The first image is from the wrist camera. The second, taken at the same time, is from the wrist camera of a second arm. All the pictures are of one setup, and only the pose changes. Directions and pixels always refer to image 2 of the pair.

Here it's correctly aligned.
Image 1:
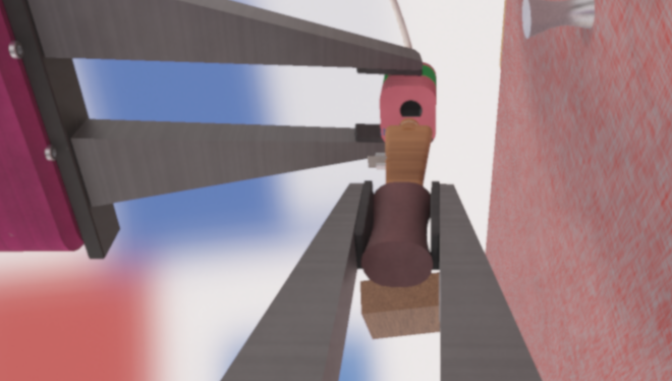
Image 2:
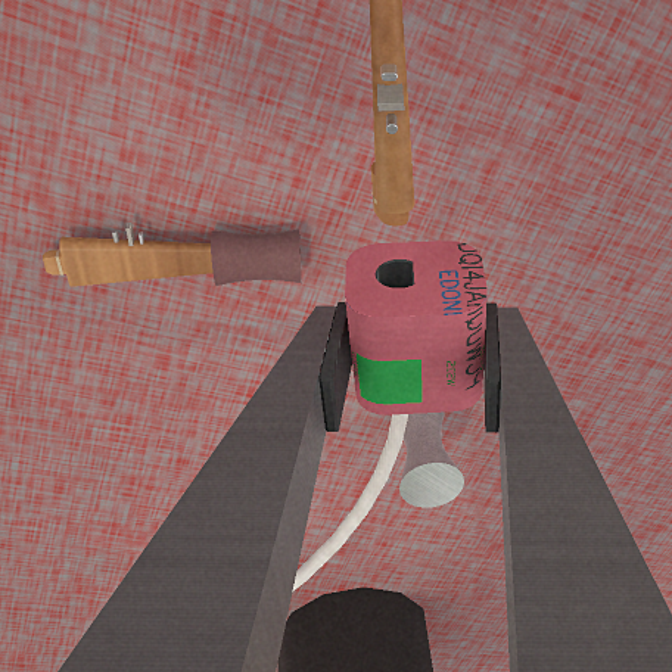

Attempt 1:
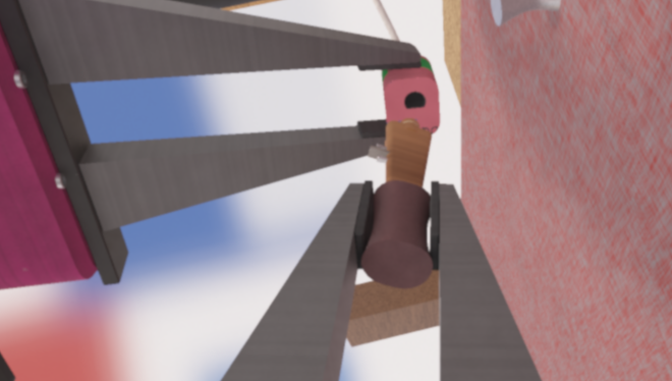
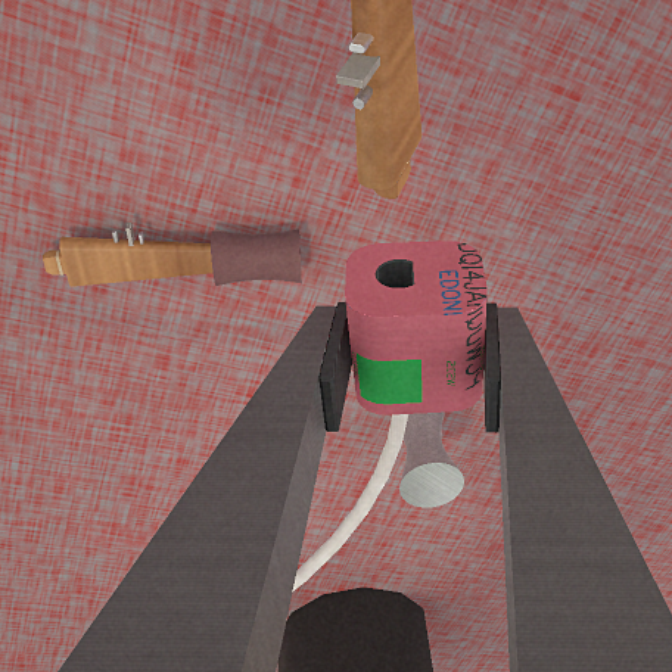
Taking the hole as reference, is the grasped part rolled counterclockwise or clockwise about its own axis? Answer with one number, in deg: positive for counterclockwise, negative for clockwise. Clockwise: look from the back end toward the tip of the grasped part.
-22
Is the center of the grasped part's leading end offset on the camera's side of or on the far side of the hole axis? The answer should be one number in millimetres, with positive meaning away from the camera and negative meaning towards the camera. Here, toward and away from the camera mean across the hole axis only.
-3.4
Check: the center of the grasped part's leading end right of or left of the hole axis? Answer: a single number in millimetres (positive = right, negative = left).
-0.3

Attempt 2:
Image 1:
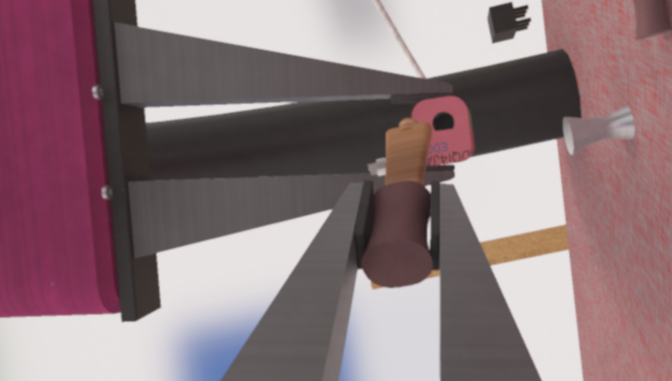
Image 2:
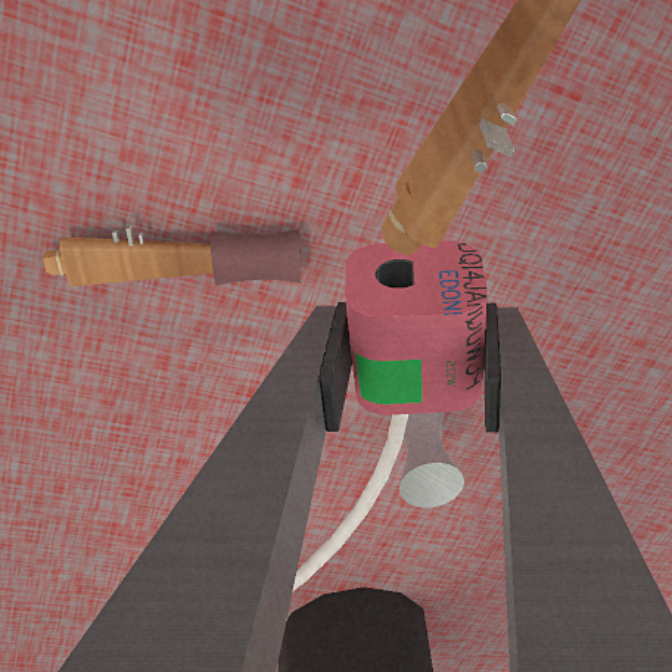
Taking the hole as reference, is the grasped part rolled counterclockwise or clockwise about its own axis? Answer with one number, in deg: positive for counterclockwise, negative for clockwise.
4
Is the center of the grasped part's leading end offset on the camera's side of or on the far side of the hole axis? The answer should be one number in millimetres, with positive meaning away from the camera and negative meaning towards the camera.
-9.6
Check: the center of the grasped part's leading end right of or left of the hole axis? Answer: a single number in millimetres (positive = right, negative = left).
0.2
